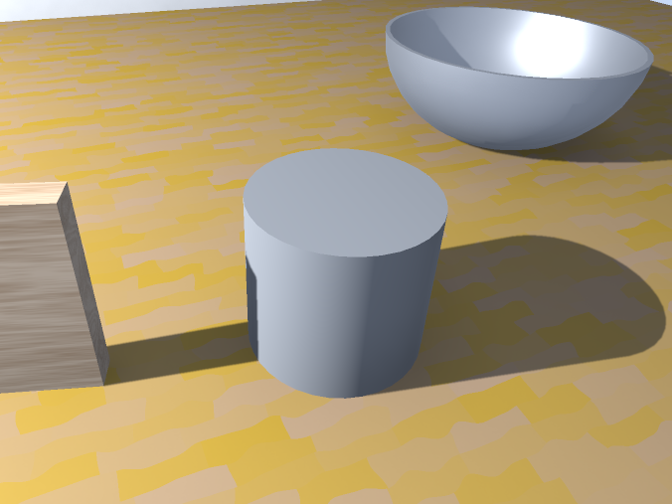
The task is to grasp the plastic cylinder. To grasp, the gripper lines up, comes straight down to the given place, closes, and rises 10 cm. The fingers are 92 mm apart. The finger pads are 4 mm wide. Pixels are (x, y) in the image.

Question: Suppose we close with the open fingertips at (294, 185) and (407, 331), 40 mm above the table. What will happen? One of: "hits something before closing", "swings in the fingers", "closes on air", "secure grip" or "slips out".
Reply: secure grip
